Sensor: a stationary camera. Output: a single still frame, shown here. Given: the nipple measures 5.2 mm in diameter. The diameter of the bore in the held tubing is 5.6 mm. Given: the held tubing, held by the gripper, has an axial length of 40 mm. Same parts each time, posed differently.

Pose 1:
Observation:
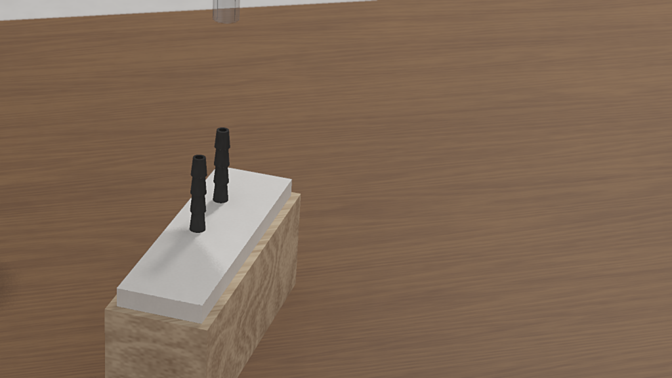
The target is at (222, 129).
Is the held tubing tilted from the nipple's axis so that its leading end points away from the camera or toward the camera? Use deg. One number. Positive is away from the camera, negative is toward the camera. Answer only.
-3
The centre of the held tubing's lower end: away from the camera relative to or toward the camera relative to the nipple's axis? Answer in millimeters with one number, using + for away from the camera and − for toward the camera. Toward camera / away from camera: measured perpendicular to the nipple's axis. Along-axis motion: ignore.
0.0
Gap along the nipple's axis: 38.1 mm

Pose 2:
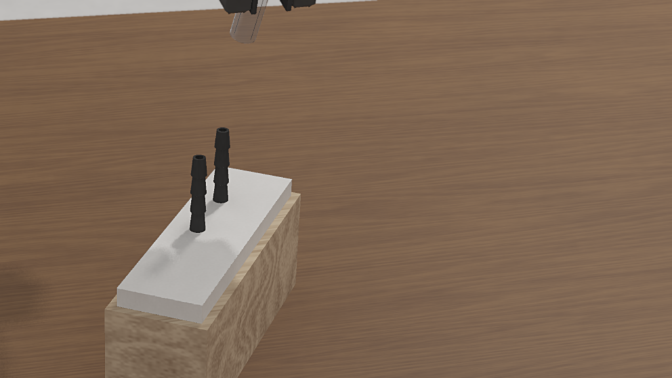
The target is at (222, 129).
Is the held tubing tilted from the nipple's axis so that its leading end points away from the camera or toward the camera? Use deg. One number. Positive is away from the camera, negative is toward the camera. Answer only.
12
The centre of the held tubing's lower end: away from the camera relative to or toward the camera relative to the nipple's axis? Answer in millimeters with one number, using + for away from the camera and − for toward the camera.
-4.6
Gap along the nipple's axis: 34.6 mm

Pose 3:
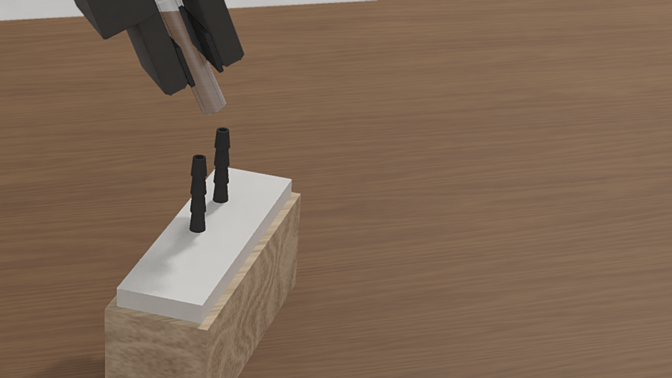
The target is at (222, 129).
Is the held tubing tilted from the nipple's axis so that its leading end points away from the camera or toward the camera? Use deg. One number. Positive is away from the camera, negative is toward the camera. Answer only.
-2
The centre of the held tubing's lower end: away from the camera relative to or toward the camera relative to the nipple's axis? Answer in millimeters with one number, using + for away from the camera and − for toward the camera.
-2.1
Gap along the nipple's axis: 8.4 mm

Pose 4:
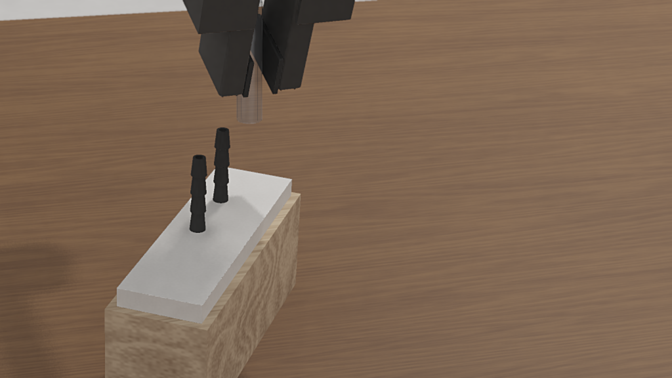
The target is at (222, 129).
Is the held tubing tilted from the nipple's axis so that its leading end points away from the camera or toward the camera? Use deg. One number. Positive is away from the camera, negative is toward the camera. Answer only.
-6
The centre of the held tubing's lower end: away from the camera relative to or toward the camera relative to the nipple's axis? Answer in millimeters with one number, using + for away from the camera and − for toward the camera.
6.8
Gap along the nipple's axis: 0.8 mm

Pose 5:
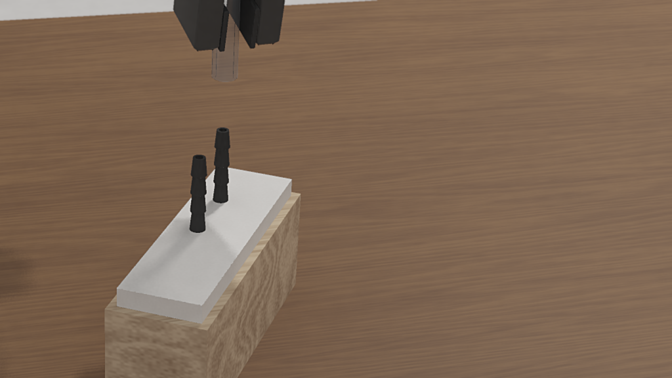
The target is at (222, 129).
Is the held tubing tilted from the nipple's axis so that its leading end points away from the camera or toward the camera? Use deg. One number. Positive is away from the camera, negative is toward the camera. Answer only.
0
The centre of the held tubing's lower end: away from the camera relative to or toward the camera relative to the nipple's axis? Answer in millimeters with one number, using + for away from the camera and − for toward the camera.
0.0
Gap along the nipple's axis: 18.5 mm

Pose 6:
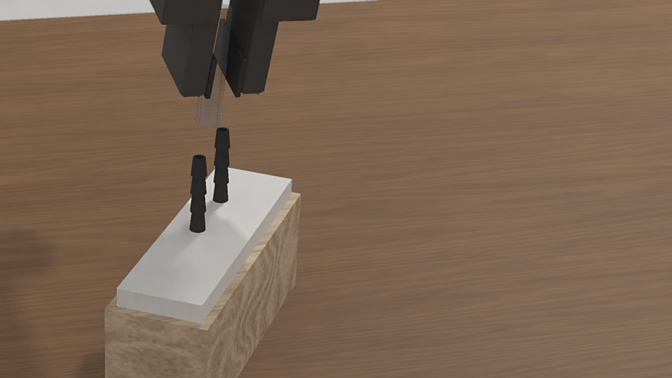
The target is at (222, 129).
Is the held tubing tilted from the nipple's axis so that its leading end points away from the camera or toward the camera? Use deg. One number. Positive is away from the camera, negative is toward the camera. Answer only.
-1
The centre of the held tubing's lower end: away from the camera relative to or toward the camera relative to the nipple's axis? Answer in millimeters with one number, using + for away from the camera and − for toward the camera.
1.9
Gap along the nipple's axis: 1.2 mm

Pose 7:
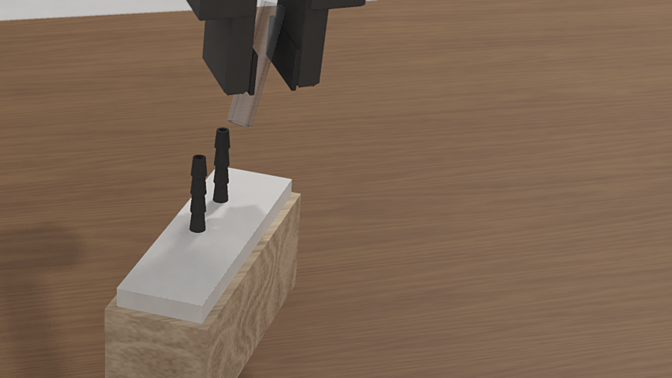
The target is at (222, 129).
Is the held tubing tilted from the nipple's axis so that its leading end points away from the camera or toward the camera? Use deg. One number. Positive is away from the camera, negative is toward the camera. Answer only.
-17
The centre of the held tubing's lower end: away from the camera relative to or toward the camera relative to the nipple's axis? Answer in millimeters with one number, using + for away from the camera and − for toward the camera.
-4.2
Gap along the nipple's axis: 4.4 mm

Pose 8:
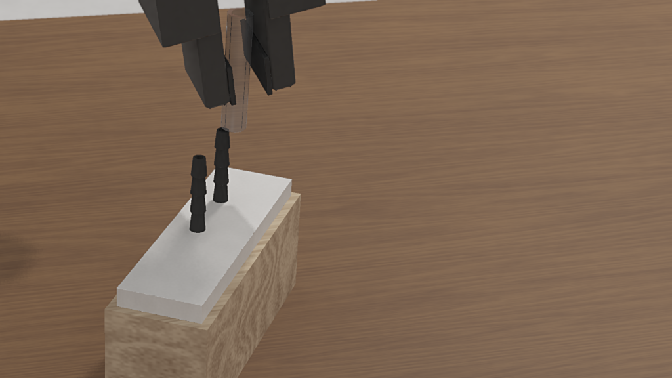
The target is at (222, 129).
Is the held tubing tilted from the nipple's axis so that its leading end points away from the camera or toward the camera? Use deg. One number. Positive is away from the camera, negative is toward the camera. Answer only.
1
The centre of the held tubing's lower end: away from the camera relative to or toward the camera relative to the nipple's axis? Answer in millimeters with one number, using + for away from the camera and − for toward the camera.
1.9
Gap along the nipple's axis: 0.3 mm
